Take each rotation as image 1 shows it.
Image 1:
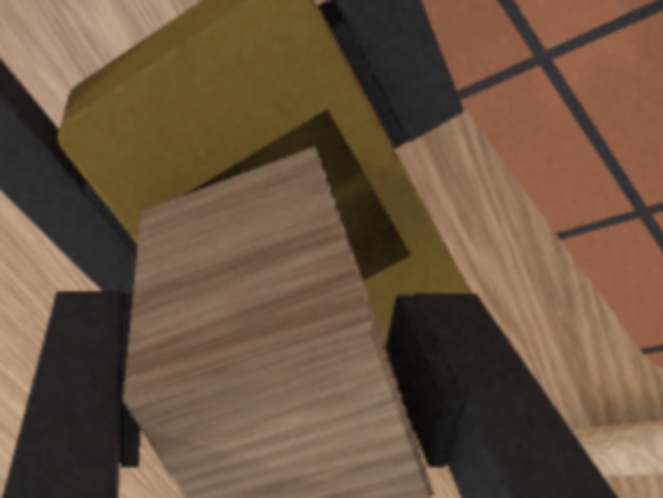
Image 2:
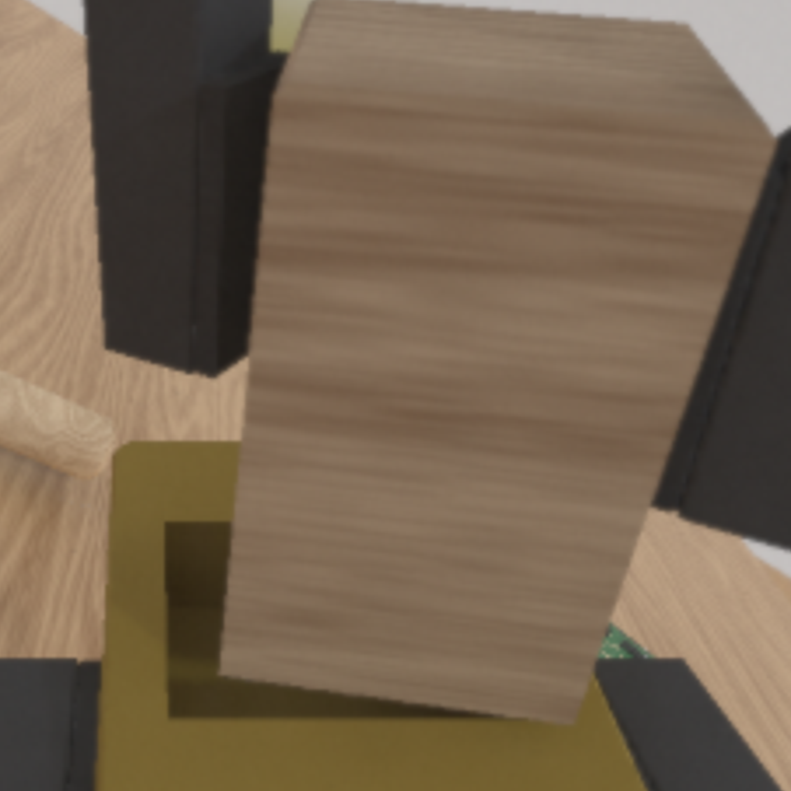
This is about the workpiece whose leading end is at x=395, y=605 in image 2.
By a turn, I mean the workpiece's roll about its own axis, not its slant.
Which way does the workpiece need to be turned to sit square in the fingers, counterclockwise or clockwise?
Clockwise
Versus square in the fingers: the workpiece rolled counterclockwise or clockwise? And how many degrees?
Counterclockwise, 24 degrees
